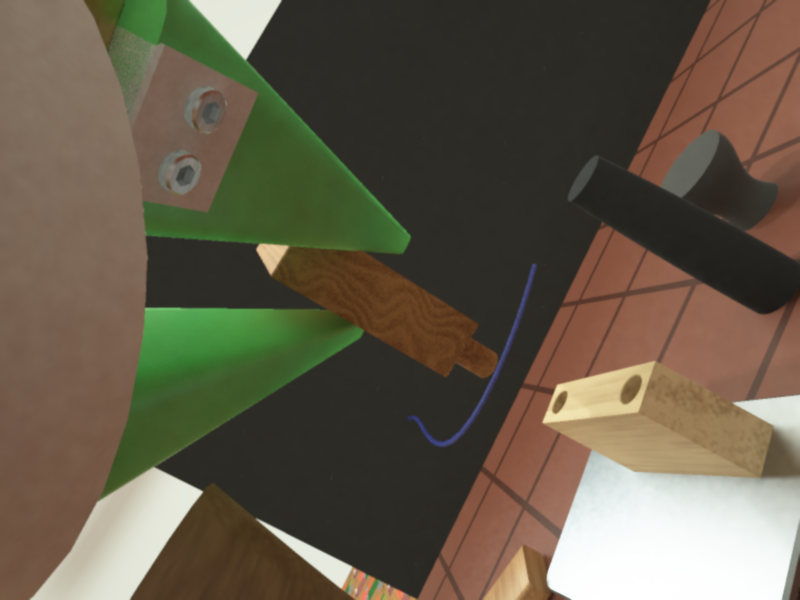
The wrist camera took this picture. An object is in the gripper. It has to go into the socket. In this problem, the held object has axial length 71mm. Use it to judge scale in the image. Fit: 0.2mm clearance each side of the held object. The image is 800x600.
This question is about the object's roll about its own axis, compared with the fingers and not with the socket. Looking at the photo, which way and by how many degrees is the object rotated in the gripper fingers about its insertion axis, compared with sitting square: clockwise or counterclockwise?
counterclockwise, 9°
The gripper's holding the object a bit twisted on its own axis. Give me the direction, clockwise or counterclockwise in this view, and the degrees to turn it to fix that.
Clockwise, 9°
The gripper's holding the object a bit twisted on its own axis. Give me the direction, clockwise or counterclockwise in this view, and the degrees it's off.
Counterclockwise, 9°
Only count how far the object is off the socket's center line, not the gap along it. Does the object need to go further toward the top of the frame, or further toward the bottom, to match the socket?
Further toward the top
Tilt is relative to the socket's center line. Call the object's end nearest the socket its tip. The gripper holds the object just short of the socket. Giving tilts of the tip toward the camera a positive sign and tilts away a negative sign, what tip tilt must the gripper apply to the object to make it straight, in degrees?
+16°
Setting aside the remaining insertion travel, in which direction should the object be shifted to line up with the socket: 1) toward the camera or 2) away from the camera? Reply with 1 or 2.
1
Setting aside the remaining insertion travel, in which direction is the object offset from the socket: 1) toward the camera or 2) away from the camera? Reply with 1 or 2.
2
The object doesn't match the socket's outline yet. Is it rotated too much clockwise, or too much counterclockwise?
It's rotated too much clockwise.
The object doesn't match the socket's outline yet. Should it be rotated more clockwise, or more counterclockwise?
It should be rotated more counterclockwise.
